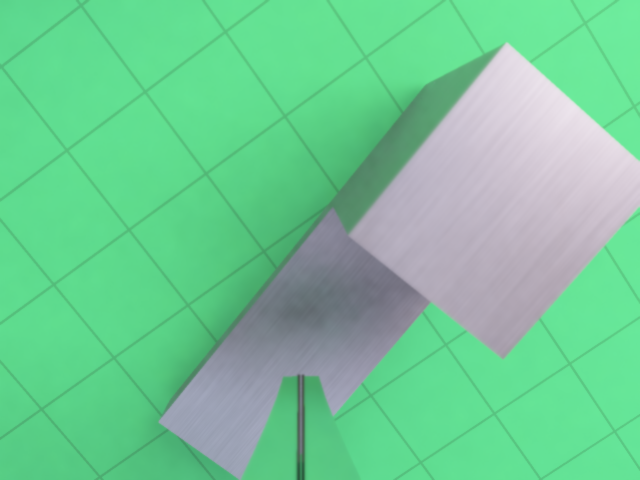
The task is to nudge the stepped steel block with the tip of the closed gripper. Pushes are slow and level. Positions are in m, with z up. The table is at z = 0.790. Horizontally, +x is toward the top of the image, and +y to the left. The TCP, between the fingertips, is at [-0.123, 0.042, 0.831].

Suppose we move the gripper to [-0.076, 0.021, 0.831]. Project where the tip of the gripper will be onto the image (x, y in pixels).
[393, 193]

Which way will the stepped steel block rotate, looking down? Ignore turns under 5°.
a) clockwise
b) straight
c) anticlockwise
a

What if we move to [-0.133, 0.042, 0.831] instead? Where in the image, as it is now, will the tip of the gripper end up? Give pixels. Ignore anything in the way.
[301, 431]

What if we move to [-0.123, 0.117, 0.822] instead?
[1, 380]

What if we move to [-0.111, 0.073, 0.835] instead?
[162, 349]
